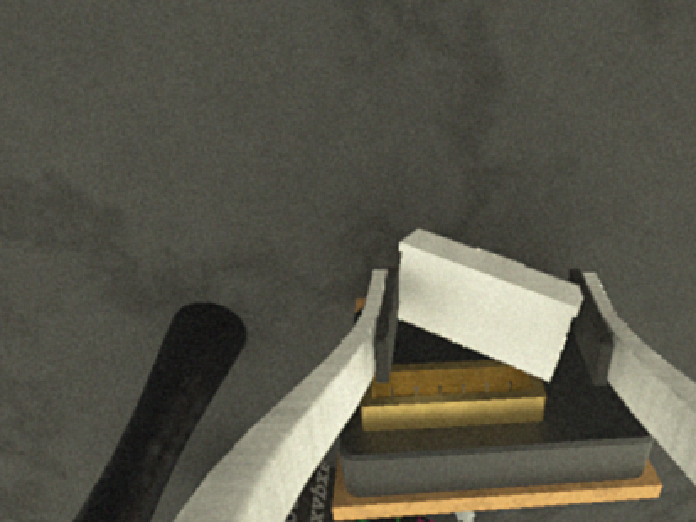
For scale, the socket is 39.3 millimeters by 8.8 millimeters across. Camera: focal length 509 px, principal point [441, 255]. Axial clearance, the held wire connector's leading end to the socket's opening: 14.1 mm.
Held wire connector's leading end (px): [473, 338]
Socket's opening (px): [452, 381]
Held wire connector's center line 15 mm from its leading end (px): [486, 284]
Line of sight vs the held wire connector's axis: 53 degrees
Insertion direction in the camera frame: [-0.01, 0.87, 0.49]
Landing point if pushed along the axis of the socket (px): [471, 382]
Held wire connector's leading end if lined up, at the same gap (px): [453, 336]
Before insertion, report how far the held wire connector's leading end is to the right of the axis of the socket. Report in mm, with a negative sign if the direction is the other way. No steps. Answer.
4.9
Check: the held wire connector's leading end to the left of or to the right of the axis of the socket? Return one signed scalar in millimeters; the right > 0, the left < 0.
4.9
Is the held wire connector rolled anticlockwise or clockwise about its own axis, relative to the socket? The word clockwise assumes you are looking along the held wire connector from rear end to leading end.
Clockwise
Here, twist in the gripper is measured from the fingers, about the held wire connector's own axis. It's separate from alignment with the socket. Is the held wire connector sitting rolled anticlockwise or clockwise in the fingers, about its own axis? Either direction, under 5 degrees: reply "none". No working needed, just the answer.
Clockwise
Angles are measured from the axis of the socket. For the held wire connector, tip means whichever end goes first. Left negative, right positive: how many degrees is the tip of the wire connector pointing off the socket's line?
-9°
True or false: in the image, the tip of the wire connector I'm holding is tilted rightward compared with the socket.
False
